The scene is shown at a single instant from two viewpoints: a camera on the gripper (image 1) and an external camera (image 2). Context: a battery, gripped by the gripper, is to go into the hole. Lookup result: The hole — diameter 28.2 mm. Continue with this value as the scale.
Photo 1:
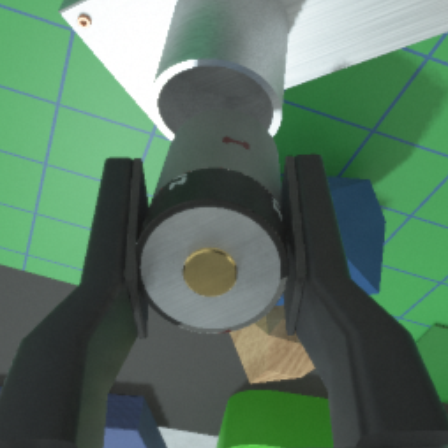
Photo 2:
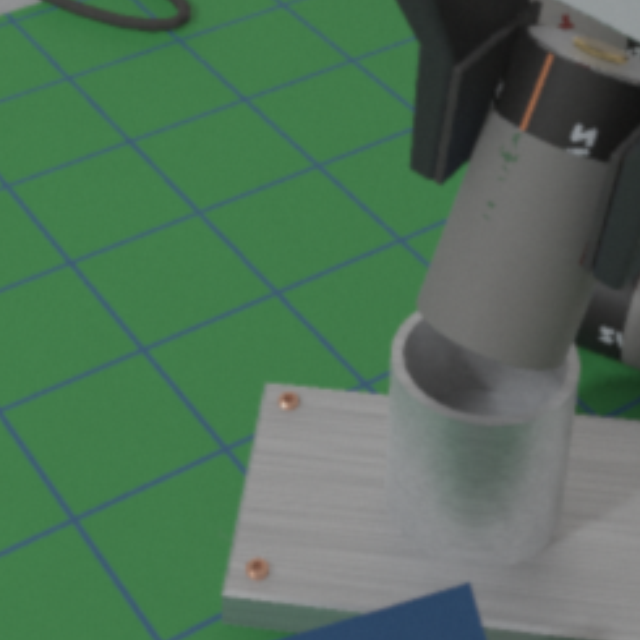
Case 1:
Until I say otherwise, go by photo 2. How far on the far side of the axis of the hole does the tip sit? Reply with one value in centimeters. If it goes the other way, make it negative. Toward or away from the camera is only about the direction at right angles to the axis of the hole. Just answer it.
-0.60
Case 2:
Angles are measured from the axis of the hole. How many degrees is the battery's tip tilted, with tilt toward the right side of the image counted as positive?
-16°
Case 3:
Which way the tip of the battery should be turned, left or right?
It should be turned to the right.
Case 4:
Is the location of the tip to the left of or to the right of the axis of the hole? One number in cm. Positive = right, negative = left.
+0.04
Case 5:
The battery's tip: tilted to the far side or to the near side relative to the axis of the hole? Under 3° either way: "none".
near side
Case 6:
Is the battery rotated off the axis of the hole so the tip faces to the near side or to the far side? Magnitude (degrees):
near side, 21°
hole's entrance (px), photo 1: (214,111)
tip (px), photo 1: (223,161)
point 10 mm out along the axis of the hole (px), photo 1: (209,140)
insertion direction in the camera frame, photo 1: [0.12, -0.74, 0.66]
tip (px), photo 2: (489,331)
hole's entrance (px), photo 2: (485,357)
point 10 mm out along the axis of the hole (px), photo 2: (488,313)
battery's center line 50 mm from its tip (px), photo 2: (599,53)
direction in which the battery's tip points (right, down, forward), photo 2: [-0.31, 0.92, 0.23]
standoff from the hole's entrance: 1.14 cm
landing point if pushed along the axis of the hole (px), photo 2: (485,382)
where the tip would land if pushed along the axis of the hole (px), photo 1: (228,127)
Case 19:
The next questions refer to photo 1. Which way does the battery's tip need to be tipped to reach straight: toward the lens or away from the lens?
Toward the lens, by 26°.
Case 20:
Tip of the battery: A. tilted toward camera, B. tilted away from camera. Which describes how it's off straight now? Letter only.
B
